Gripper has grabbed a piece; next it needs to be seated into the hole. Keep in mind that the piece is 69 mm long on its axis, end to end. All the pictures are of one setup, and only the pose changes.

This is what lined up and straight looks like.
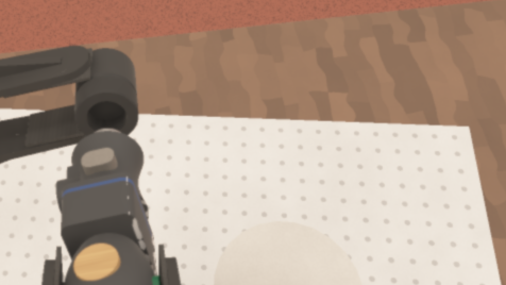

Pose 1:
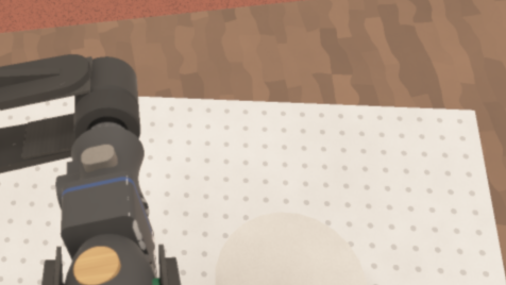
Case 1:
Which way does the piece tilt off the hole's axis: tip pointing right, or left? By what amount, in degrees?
0°

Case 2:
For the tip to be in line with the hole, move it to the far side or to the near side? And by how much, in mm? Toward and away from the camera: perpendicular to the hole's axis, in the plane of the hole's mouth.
0 mm

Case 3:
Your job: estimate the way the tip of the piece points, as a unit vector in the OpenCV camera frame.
[0.01, -0.56, 0.83]

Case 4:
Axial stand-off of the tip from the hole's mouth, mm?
2 mm

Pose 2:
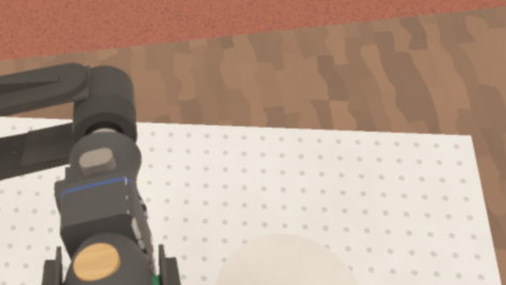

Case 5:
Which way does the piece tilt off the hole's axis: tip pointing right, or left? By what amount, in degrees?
left, 1°

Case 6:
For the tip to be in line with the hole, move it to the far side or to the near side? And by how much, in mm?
far side, 2 mm

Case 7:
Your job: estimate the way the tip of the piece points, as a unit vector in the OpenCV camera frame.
[0.00, -0.51, 0.86]

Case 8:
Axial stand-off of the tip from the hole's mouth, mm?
6 mm

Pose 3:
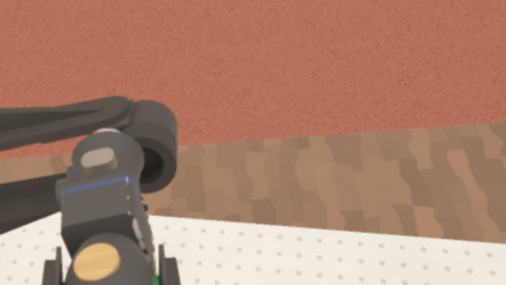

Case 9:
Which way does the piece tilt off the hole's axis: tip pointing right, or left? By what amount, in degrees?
left, 8°

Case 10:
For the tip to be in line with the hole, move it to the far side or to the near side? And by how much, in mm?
far side, 5 mm

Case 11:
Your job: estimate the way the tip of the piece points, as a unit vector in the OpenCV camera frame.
[0.01, -0.51, 0.86]

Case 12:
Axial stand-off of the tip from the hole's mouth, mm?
1 mm
